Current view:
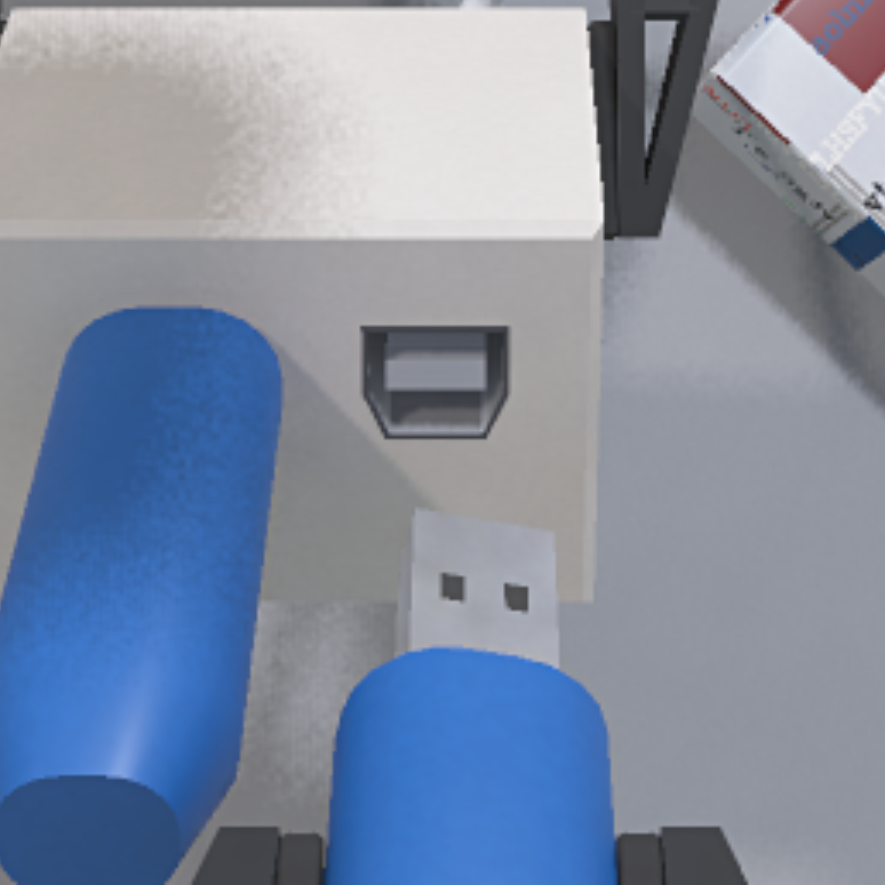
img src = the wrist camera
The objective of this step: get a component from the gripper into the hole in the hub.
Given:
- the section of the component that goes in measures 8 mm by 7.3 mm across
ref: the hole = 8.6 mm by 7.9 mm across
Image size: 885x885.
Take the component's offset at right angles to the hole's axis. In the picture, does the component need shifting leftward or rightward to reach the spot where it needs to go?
It needs shifting leftward.
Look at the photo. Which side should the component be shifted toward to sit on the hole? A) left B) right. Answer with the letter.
A
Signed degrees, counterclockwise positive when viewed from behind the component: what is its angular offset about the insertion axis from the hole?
-12
